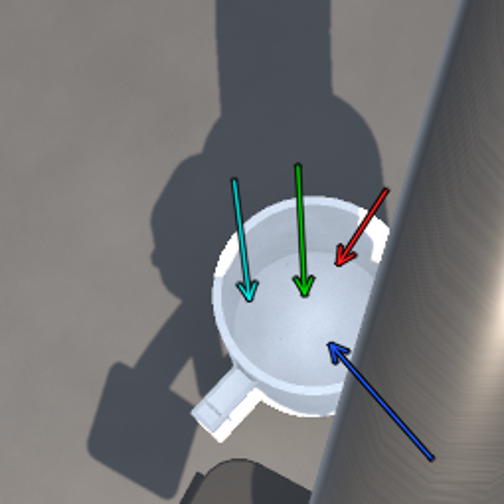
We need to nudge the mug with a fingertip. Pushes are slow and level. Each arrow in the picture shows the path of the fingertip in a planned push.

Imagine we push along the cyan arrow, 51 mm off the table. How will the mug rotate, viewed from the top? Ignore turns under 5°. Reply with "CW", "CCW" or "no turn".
CCW
